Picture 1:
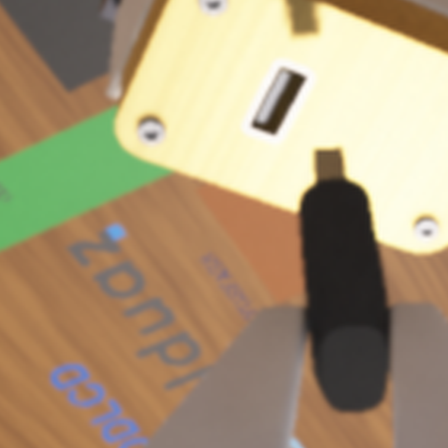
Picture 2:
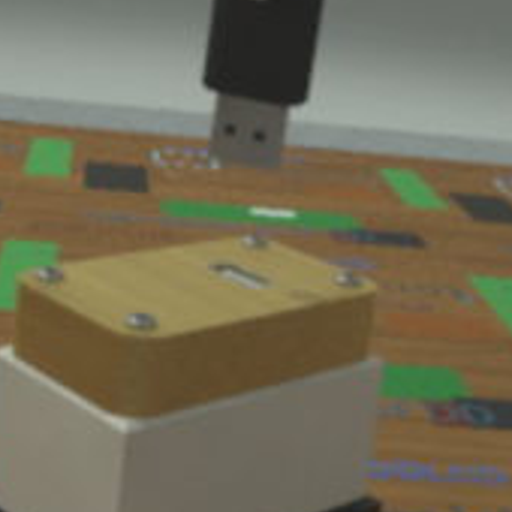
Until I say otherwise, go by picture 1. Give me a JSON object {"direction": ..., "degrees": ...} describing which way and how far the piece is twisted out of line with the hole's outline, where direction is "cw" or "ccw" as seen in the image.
{"direction": "ccw", "degrees": 28.1}
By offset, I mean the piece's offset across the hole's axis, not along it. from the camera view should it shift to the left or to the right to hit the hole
to the left
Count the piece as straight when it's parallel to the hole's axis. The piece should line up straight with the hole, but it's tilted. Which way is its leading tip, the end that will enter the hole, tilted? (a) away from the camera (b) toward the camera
a
